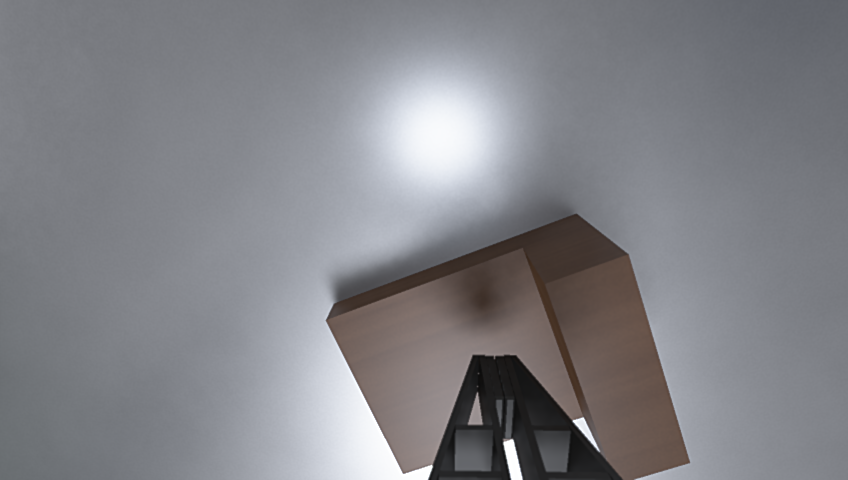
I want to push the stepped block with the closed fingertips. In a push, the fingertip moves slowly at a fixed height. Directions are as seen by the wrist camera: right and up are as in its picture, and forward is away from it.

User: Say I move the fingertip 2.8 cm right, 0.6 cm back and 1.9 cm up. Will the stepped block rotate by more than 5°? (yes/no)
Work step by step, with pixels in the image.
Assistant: The push goes from (493, 373) to (607, 304).
In the image, it goes mostly right.
The center of mass is at (522, 349). Projected to the push's height, it's at (532, 377).
The push's line passes above the center of mass.
Pushing right, above the center of mass, turns it clockwise.
Answer: yes
